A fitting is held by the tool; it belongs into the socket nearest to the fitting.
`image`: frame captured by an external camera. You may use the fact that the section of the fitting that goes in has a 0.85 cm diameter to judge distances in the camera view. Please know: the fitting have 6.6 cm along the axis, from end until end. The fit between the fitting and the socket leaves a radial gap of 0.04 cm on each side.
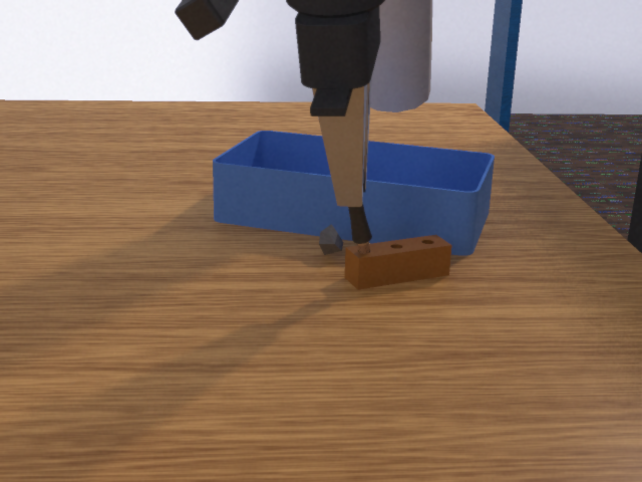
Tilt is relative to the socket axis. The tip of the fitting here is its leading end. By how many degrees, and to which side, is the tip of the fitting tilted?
11° to the right
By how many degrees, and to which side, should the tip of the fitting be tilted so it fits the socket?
11° to the left
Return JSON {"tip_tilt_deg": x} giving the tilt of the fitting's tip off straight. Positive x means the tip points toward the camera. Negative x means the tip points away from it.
{"tip_tilt_deg": -15}
